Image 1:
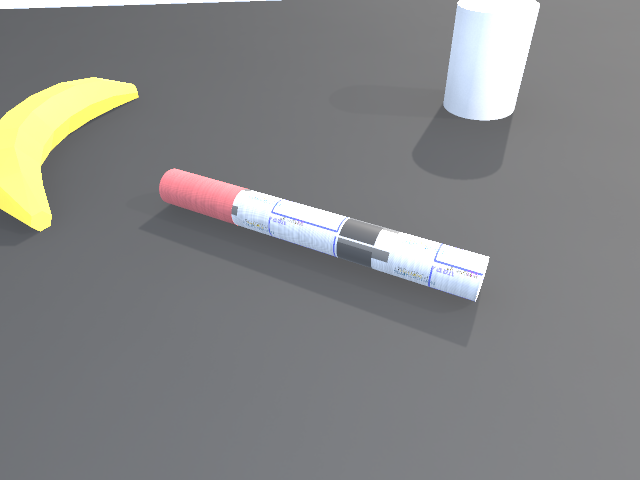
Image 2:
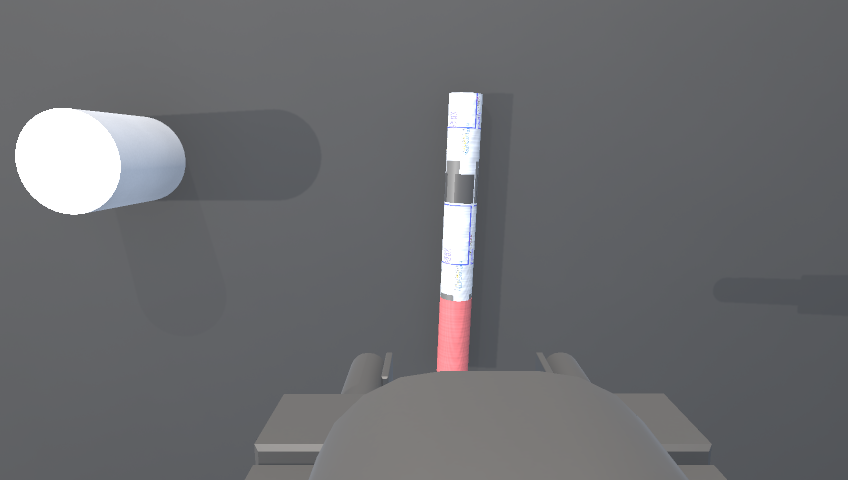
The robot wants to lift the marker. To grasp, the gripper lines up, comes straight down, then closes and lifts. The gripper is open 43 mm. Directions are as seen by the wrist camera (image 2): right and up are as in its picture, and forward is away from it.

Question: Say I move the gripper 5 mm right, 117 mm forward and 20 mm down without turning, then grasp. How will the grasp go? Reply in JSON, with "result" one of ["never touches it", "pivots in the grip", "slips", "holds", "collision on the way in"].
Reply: {"result": "holds"}

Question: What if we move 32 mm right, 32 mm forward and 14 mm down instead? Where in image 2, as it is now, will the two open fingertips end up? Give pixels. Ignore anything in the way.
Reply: [485, 388] and [604, 387]

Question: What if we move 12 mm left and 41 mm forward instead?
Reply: [367, 343] and [480, 343]
